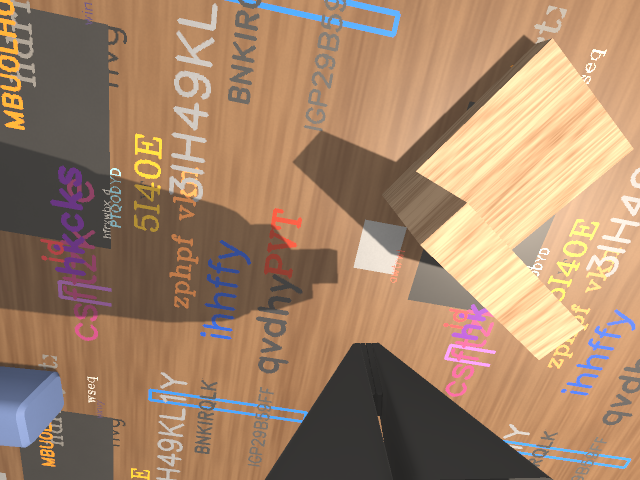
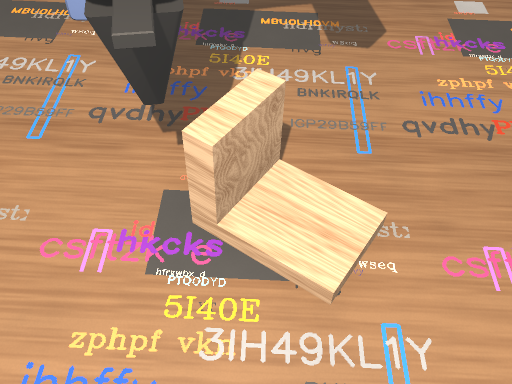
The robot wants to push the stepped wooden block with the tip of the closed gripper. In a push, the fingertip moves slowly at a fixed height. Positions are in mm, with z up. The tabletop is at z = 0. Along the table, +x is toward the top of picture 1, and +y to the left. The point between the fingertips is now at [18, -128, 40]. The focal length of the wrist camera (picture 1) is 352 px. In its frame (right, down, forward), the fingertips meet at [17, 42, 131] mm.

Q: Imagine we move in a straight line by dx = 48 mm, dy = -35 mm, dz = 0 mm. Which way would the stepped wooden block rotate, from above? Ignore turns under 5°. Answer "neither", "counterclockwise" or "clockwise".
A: clockwise

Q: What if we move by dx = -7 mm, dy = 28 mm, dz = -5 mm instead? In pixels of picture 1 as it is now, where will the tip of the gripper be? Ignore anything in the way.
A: [293, 358]
